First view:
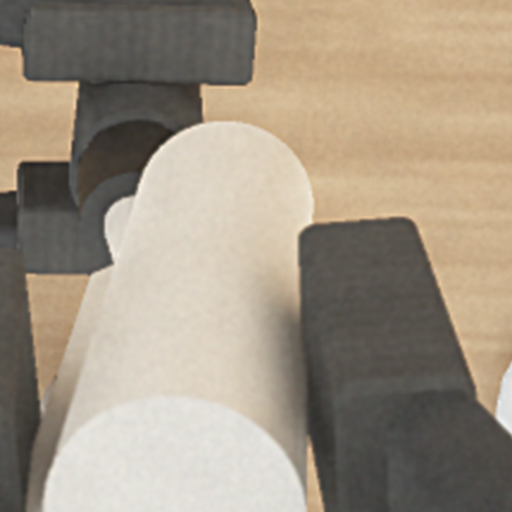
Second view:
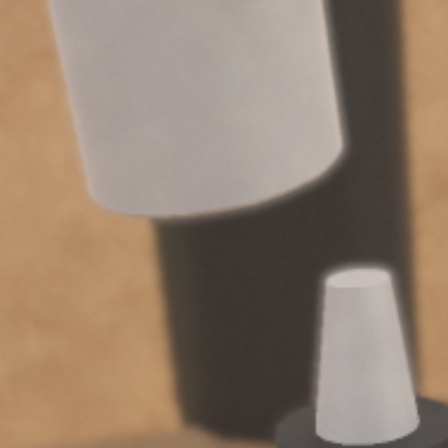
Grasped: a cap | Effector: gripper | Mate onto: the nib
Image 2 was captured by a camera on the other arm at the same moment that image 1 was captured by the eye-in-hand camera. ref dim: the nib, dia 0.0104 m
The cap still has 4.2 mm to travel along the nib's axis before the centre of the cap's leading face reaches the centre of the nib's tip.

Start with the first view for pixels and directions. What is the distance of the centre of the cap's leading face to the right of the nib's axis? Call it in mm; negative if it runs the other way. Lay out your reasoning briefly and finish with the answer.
Leading end at (224, 204), nib at (135, 262)
Gap along the axis ≈ 4.2 mm
Pushed straight on, it lands at (222, 184)
Its miss has a component of 89.8 px to the right
Scale that way ≈ 13.05 px/mm
Offset = 89.8 / 13.05 = 6.9 mm
Answer: 6.9
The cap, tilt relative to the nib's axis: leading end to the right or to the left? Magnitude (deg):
4° right
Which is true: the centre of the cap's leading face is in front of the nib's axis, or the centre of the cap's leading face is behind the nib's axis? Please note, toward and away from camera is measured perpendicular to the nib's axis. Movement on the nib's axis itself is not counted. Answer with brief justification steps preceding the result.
The first view: leading end at (224, 204), nib at (135, 262)
The second view: leading end at (215, 171), nib at (357, 278)
Let g be the gap along the axis, d the offset away from the first view's camera, and s the offset to the right in the first view
s ≈ 6.9 mm
In the first view it looks -4.4 mm out along the axis: 0.39 g + 0.92 d - 0.05 s = -4.4
In the second view it looks 5.8 mm out along the axis: 0.96 g + 0.02 d + 0.29 s = 5.8
Solving: g = 4.1 mm, d = -6.1 mm
Answer: In front
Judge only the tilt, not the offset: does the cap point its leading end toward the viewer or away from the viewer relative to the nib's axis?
Away
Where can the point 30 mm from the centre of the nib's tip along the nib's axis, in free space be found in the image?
(130, 443)
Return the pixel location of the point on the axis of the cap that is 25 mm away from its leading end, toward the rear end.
(205, 318)
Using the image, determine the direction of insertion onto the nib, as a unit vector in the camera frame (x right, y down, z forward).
[0.11, -0.41, 0.91]
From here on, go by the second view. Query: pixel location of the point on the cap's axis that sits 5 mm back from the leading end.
(198, 73)
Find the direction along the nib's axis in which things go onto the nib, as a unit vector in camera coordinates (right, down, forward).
[0.11, 0.87, 0.48]
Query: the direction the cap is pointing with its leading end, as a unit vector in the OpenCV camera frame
[0.19, 0.82, 0.54]
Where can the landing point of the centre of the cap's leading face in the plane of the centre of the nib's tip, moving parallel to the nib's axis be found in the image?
(223, 253)
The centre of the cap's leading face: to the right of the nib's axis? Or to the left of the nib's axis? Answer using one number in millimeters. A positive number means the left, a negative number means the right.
6.6
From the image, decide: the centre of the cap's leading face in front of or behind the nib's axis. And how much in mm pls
6.6 mm behind
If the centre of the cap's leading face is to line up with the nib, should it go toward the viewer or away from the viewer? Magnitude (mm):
6.6 mm toward
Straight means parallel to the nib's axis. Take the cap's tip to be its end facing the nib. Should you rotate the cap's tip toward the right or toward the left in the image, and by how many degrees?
Toward the left, 5°
